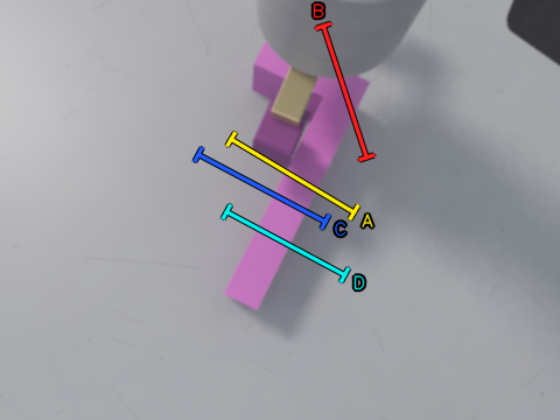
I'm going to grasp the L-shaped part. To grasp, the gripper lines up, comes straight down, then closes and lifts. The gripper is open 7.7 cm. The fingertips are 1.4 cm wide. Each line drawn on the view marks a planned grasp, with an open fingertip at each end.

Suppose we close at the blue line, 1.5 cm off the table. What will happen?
It's held firmly, and lifts cleanly.
